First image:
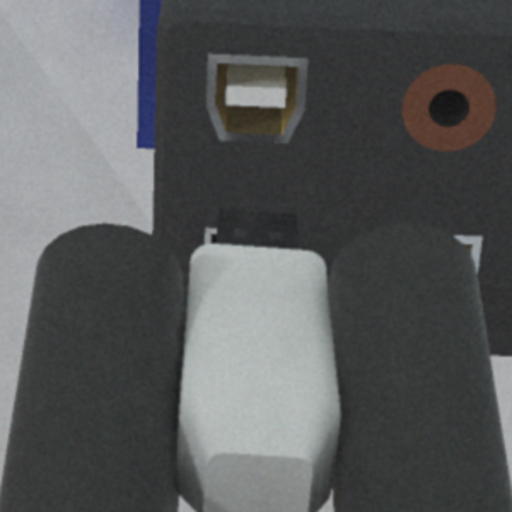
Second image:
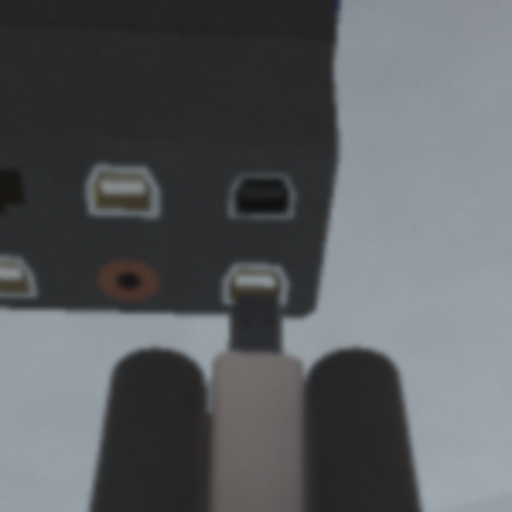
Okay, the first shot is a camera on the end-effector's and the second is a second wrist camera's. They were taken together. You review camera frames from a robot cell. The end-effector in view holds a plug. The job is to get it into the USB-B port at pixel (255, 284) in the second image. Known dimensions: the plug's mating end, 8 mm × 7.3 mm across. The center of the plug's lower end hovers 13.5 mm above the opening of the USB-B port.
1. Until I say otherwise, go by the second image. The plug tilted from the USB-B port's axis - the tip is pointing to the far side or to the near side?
near side
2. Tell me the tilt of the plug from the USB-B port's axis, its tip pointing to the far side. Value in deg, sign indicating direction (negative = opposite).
-2
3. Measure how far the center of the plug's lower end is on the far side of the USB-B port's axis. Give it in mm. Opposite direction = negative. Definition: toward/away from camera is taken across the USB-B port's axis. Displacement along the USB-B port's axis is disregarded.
-10.3
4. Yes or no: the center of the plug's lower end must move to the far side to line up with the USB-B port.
yes
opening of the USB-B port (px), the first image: (255, 99)
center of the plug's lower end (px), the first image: (254, 242)
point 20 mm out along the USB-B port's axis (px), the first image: (255, 177)
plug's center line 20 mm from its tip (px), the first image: (255, 337)
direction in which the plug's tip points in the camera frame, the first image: [-0.01, -0.42, 0.91]
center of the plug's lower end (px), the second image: (256, 308)
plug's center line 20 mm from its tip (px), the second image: (255, 422)
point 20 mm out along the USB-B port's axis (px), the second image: (255, 383)
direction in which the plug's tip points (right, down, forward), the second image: [0.01, -0.81, 0.59]
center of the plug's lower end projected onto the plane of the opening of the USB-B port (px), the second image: (256, 241)
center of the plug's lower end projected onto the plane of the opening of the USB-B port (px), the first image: (254, 186)
